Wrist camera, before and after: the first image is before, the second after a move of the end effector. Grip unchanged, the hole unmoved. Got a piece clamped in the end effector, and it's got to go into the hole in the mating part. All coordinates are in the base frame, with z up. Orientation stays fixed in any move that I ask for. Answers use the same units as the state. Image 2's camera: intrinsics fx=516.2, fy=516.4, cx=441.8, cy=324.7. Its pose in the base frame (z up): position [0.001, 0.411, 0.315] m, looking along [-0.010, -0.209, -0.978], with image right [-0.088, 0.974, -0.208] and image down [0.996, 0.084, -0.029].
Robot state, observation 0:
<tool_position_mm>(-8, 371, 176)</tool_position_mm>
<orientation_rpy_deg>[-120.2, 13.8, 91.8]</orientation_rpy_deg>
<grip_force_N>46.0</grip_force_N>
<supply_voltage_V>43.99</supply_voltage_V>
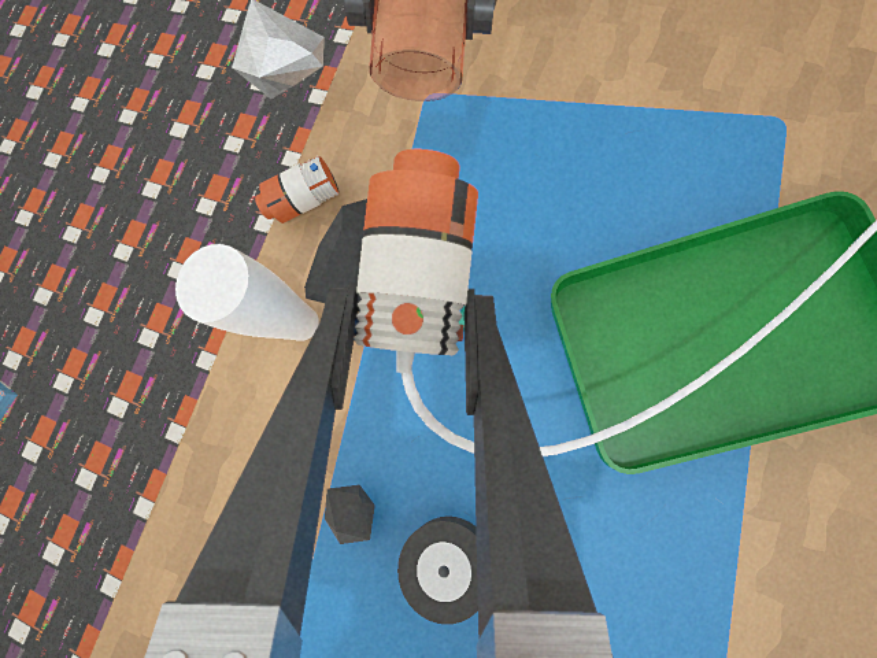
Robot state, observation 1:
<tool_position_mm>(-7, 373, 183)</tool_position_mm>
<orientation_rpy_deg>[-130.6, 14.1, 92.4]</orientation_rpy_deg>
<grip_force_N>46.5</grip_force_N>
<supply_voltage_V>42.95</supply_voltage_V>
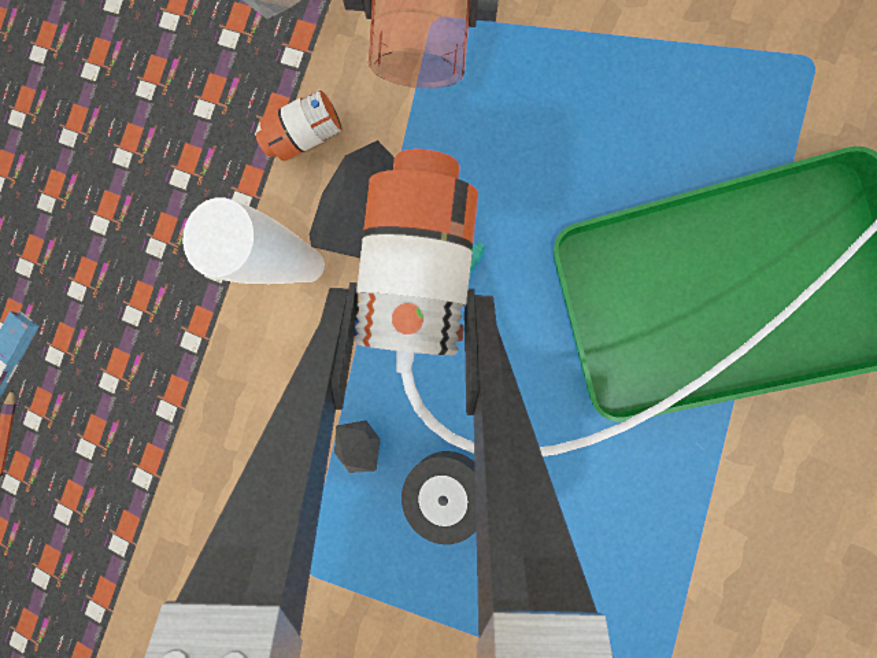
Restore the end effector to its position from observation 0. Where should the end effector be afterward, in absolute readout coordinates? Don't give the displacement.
(-8, 371, 176)

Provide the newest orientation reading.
[-130.6, 14.1, 92.4]
